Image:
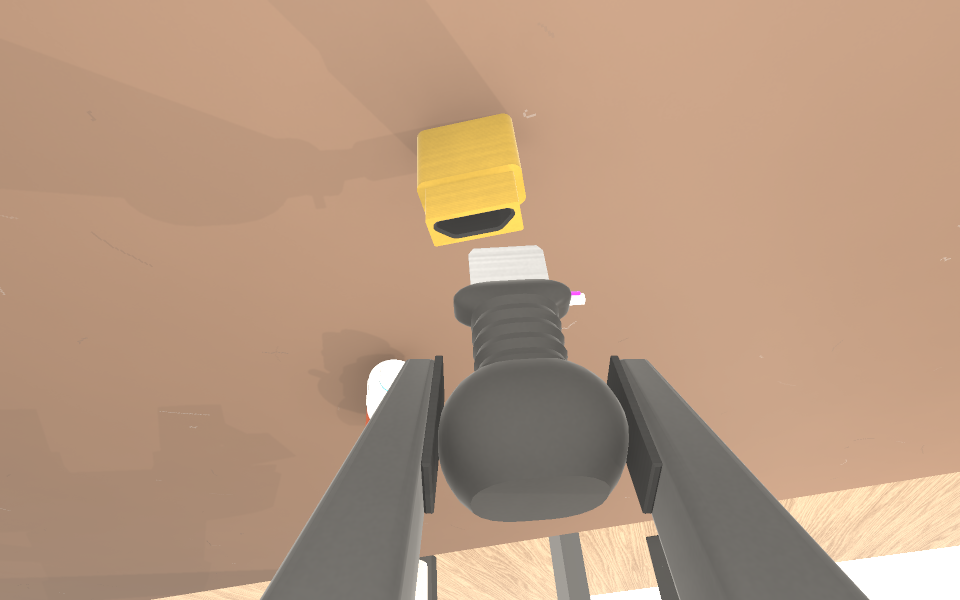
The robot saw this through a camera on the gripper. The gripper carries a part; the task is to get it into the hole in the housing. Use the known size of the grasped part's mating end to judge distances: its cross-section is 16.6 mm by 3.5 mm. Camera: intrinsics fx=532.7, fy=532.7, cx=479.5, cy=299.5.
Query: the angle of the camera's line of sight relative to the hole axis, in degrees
43°

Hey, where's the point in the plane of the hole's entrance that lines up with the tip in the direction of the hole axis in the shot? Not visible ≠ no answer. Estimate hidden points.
(499, 216)

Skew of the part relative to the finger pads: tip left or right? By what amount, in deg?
Left, 4°

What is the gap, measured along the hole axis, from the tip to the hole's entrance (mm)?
11.7 mm

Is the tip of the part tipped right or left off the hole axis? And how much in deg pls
0°

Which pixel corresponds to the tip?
(504, 251)

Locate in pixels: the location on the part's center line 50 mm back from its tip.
(534, 465)

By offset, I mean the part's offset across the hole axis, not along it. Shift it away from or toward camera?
Away

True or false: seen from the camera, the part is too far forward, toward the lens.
True

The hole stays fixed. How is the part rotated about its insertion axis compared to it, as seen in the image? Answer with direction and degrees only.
clockwise 10 degrees

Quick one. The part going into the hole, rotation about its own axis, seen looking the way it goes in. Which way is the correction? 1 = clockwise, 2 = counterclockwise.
2

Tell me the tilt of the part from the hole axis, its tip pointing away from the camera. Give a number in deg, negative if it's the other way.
1

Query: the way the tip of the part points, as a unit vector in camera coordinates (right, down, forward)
[-0.07, -0.76, 0.65]

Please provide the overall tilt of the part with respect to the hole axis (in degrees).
1°
